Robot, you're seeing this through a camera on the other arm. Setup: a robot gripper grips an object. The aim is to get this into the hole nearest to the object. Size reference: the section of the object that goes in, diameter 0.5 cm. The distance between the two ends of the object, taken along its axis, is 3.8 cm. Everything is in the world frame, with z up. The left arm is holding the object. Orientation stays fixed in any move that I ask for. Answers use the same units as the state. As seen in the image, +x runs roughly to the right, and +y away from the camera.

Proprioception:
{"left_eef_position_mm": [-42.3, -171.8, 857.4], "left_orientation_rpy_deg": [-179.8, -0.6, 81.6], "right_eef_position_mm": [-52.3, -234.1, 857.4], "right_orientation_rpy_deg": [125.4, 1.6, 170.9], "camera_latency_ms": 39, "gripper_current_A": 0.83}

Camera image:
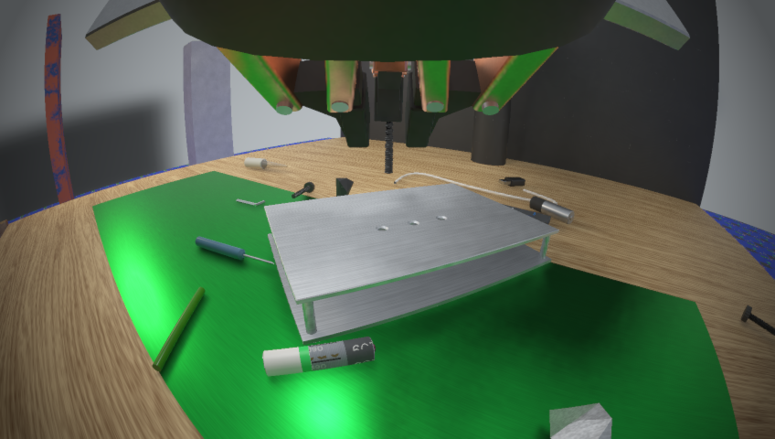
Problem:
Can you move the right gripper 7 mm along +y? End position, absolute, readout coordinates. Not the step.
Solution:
[-52.3, -227.1, 857.4]

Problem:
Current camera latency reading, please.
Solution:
39 ms
